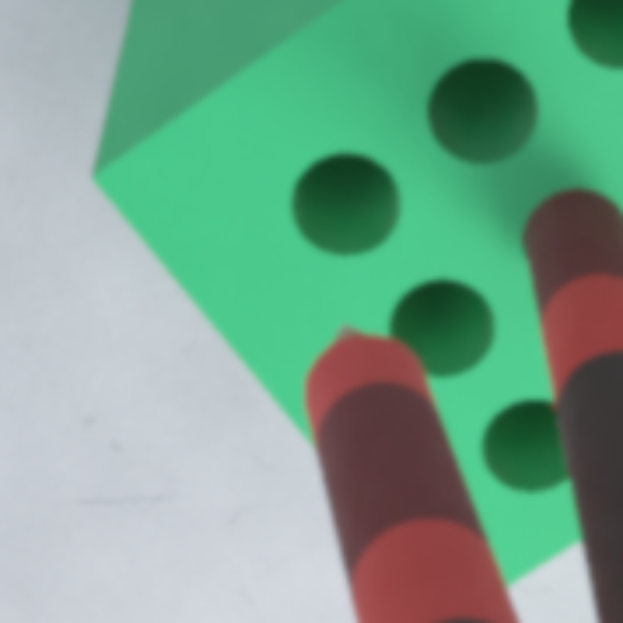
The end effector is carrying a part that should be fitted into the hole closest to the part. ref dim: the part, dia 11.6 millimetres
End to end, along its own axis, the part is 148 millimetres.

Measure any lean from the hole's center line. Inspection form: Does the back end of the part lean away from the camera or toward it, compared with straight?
The back end leans 6° toward the camera.
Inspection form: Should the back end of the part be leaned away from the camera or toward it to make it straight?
The back end should be leaned 6° away from the camera.
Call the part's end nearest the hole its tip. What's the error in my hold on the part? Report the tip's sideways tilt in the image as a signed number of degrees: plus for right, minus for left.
-5°
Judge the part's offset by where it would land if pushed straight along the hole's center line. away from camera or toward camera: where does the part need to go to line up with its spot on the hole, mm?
toward camera, 3.9 mm
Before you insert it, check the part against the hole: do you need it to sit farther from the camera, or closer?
Closer
